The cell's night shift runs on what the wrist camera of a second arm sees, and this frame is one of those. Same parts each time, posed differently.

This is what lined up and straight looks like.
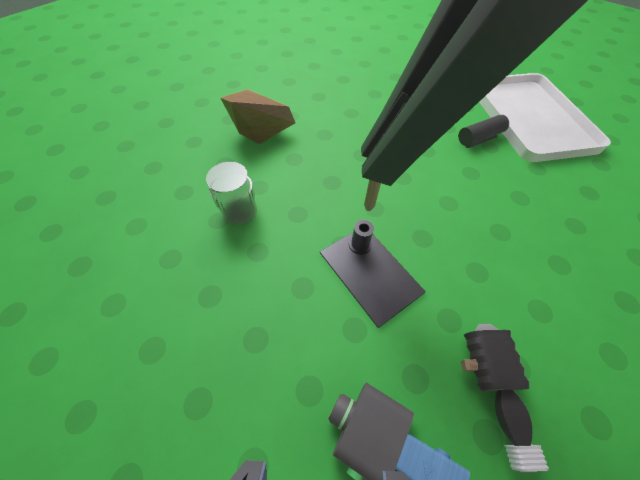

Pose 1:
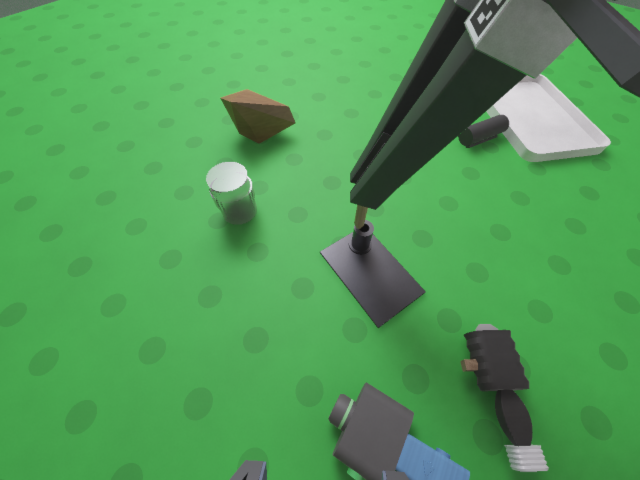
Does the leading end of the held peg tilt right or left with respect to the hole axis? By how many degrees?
0.2° right
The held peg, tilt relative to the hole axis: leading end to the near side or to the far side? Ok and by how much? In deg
0.0°
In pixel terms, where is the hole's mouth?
(364, 227)
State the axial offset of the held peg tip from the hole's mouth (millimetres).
1.2

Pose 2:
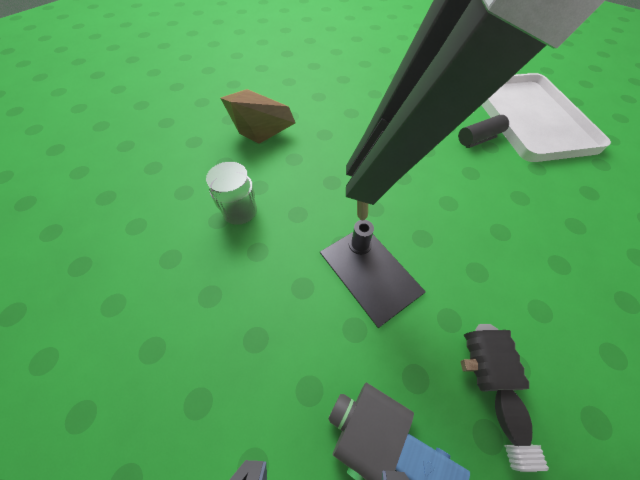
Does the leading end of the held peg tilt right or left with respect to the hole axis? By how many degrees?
6.0° right
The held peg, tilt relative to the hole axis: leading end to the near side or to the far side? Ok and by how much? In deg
6.7° to the far side
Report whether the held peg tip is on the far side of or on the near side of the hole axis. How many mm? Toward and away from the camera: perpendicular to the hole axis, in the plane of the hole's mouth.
1.4 mm to the near side
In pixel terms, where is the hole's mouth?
(364, 227)
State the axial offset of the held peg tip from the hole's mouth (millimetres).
13.9

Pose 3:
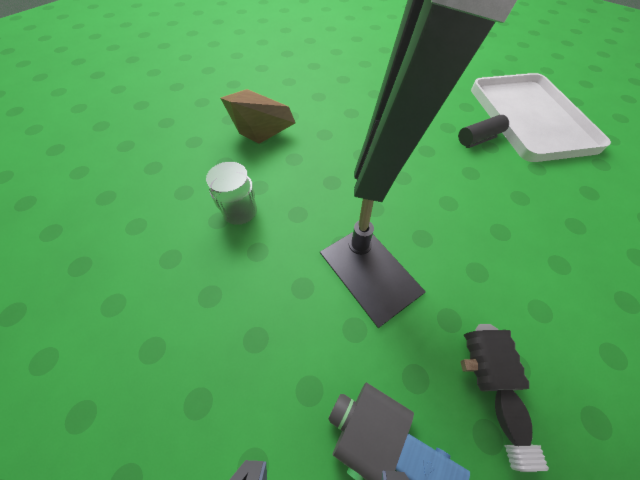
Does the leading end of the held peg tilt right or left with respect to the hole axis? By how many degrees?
1.9° right
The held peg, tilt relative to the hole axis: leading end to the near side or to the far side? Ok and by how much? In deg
8.7° to the near side
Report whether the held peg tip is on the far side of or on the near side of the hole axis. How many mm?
3.8 mm to the near side
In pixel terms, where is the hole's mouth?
(364, 227)
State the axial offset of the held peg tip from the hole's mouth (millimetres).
4.0

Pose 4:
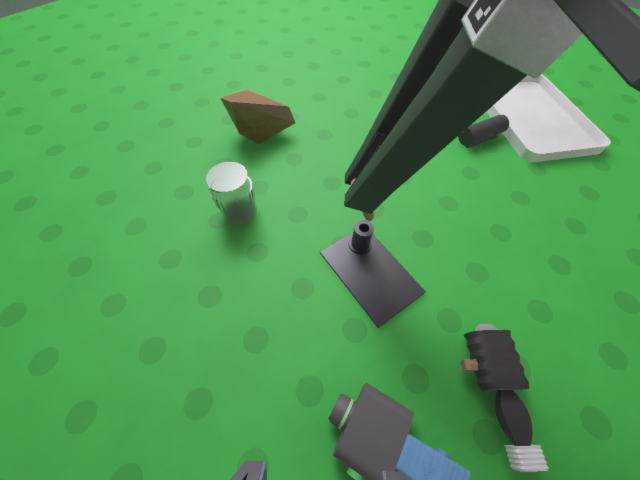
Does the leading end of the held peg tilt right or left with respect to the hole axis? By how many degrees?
14.1° right
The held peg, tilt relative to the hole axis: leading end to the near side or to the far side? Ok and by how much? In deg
15.0° to the far side
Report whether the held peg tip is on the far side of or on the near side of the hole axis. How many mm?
4.6 mm to the far side
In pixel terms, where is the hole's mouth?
(364, 227)
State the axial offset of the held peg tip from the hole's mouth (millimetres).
7.5

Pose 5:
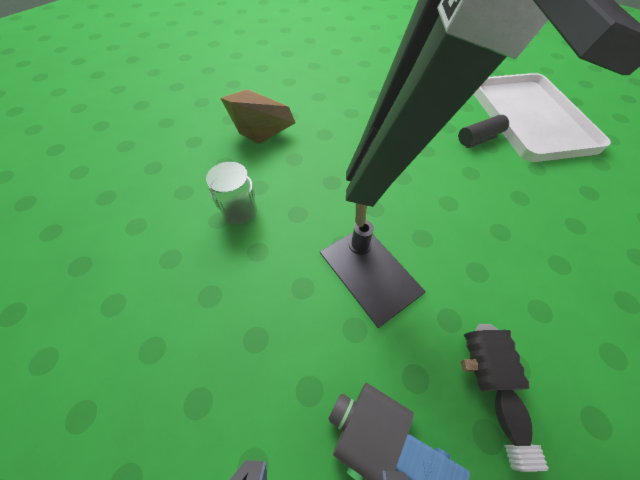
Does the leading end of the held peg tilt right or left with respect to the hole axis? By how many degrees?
4.7° right
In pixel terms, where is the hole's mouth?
(364, 227)
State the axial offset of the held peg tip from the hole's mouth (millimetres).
4.2

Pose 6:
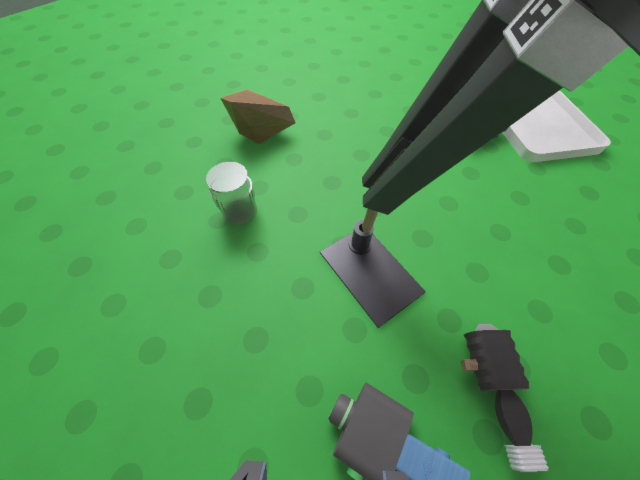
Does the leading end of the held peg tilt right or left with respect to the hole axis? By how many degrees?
2.7° left
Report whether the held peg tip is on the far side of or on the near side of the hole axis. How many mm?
2.8 mm to the near side
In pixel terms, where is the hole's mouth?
(364, 227)
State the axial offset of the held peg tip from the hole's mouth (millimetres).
1.6

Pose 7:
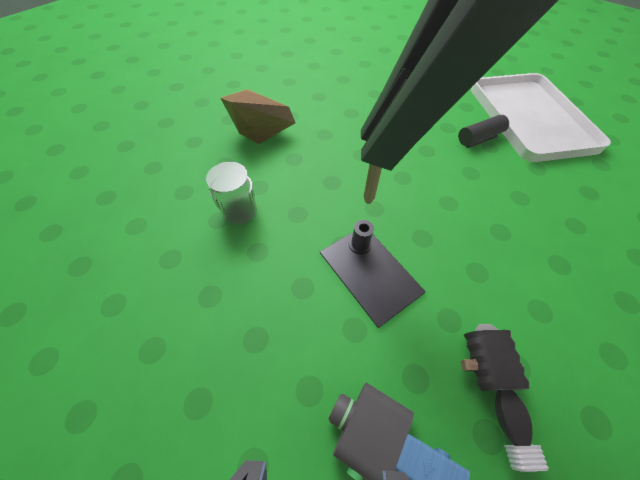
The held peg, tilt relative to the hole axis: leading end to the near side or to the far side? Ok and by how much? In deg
5.3° to the near side
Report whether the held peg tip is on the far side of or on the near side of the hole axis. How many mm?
1.7 mm to the near side
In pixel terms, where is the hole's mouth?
(364, 227)
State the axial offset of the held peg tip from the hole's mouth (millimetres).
33.6
